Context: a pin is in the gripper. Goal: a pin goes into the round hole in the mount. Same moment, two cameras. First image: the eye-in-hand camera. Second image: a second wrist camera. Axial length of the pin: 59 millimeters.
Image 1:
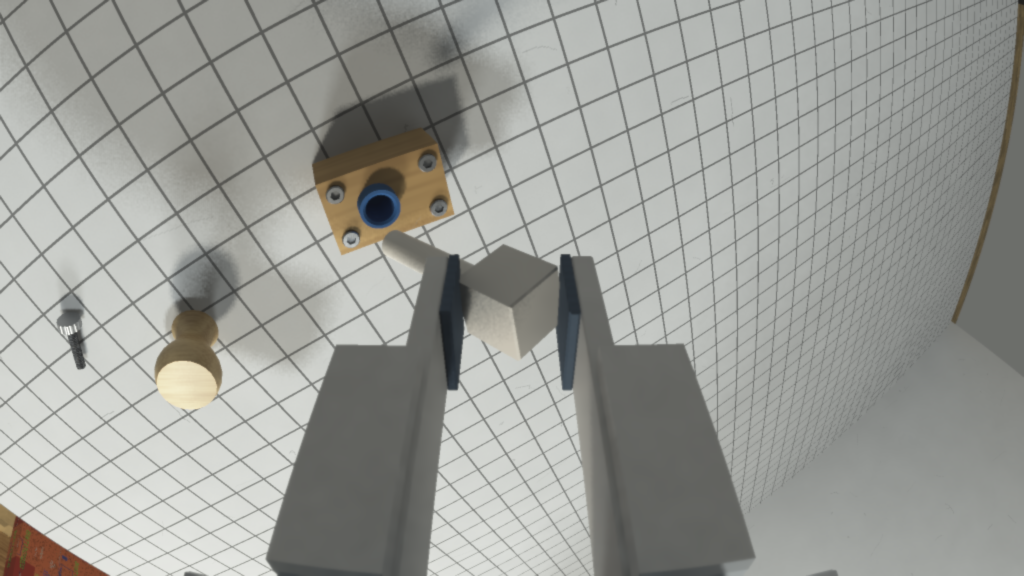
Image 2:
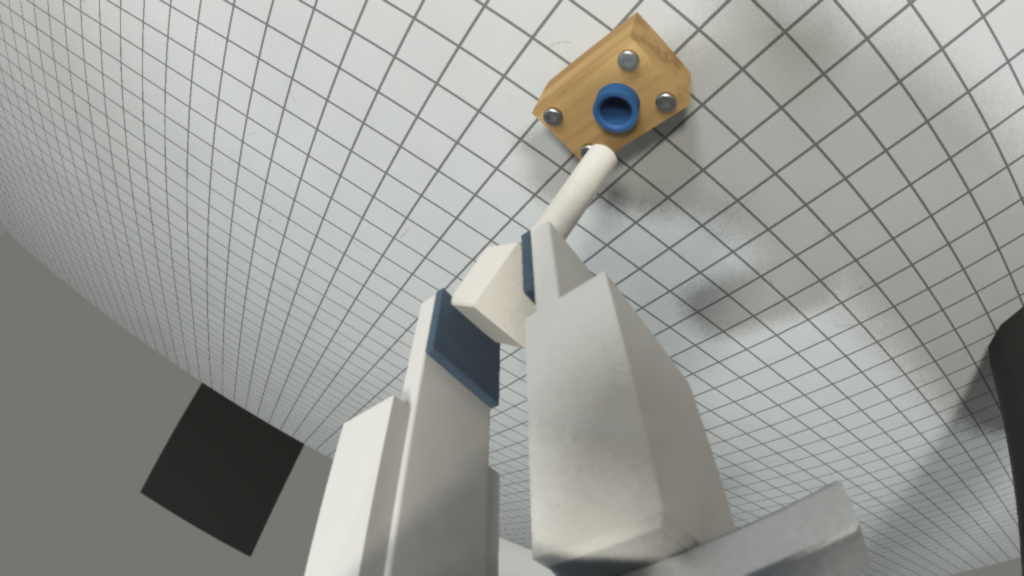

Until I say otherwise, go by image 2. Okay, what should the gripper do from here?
Tilt the pin's back end 16° right and 19° towards the camera, pivoting on its tip. Shift the pin 1.1 mm away from the camera. Then slide it straight in.
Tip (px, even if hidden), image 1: [391, 242]
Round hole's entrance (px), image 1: [380, 209]
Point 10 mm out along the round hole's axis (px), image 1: [385, 220]
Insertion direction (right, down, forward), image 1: [-0.39, -0.50, 0.77]
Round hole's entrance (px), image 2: [615, 112]
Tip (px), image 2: [605, 153]
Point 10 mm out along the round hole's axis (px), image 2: [610, 128]
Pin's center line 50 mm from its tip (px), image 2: [505, 297]
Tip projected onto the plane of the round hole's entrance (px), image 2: [616, 110]
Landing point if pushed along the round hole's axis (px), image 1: [377, 211]
